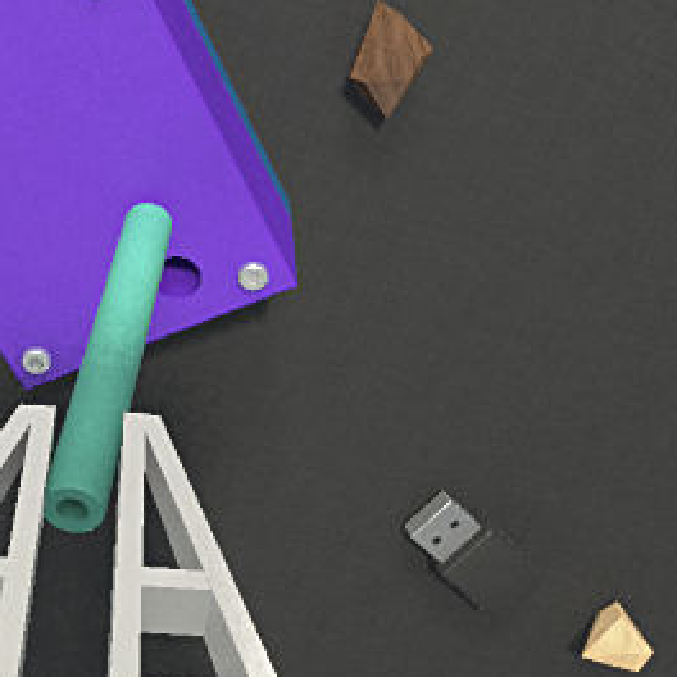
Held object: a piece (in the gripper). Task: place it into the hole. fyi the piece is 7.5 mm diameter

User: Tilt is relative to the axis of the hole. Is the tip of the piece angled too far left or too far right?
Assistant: Too far right
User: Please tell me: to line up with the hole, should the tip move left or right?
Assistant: right
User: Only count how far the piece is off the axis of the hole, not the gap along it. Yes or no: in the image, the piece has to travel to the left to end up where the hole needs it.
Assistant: No
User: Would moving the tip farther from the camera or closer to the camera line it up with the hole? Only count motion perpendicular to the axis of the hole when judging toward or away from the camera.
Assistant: farther
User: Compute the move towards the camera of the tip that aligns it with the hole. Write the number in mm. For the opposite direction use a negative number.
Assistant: -11
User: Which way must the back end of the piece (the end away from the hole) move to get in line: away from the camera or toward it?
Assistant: Toward it
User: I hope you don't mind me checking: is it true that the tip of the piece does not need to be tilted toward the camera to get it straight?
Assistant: Yes
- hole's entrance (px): (177, 278)
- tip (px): (148, 224)
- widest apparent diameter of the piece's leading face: 48 px
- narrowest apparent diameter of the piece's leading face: 40 px
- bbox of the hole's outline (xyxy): [152, 256, 201, 298]
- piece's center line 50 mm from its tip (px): (90, 442)
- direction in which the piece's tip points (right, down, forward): [0.09, -0.57, 0.82]
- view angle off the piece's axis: 33°
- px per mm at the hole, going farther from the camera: 5.2
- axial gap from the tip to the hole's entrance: 2 mm
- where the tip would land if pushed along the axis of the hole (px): (149, 217)
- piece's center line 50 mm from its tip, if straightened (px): (124, 427)
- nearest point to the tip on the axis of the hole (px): (176, 284)
